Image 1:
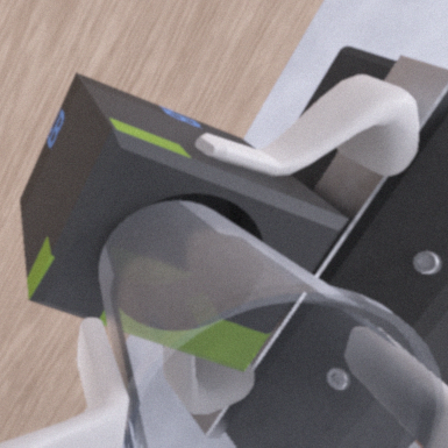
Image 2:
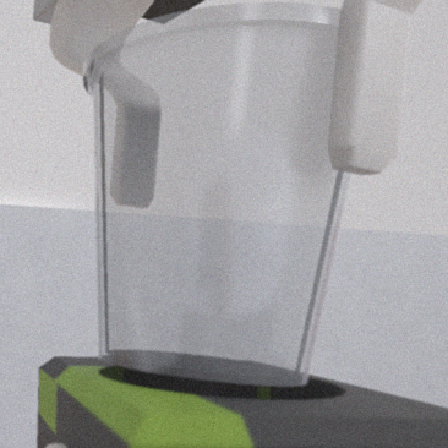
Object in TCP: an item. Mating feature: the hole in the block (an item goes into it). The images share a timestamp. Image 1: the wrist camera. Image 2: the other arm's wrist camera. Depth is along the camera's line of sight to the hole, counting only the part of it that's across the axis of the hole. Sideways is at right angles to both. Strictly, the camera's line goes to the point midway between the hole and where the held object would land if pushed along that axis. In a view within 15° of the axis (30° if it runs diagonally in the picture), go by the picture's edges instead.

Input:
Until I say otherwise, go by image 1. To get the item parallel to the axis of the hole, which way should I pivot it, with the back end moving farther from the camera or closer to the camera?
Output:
farther

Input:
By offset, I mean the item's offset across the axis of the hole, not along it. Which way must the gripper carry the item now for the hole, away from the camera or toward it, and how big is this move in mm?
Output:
Away from the camera, 2 mm.

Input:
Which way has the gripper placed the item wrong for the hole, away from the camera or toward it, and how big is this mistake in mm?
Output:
Toward the camera, 2 mm.
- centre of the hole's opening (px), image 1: [184, 265]
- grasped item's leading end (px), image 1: [169, 266]
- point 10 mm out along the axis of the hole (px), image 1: [201, 293]
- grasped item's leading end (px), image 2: [196, 367]
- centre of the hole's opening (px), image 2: [212, 378]
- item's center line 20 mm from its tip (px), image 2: [208, 234]
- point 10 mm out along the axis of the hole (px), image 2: [214, 308]
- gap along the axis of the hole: 1 mm
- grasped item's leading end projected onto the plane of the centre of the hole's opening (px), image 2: [196, 374]
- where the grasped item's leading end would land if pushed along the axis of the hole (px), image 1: [167, 264]

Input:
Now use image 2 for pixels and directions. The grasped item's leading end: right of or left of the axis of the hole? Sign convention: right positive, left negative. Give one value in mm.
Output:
-2

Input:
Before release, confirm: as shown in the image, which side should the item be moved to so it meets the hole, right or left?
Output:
Right
